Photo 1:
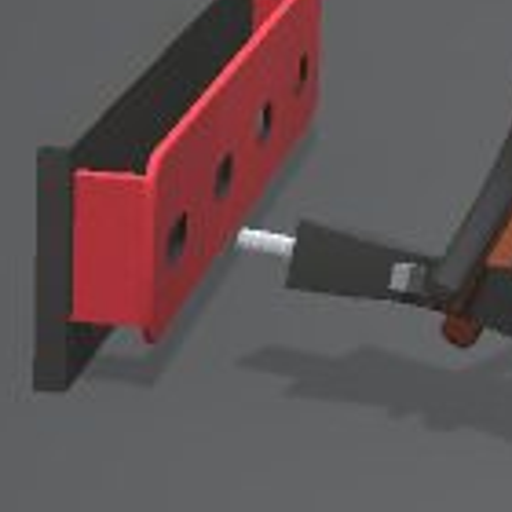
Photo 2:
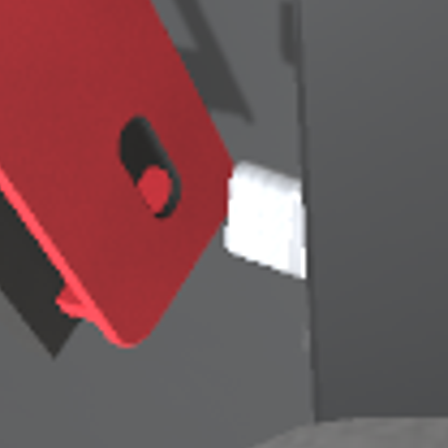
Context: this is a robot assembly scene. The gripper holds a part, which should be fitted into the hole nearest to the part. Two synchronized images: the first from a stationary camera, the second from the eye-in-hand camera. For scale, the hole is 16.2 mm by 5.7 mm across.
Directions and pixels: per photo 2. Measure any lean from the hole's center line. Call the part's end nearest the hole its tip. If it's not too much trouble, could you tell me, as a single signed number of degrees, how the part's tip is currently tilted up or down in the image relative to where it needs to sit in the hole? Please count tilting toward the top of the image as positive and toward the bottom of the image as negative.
+7°
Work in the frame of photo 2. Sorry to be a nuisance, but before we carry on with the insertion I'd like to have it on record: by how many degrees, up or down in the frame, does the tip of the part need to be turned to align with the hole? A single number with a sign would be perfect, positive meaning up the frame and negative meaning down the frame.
-7°
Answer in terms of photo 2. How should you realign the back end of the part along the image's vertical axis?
Tilt it up
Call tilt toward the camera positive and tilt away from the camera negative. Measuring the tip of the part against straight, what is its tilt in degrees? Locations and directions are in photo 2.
+16°
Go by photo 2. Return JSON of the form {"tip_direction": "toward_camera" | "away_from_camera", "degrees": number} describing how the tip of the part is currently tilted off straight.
{"tip_direction": "toward_camera", "degrees": 16}
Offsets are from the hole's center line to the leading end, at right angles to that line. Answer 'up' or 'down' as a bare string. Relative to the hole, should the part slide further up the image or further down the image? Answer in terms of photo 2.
up
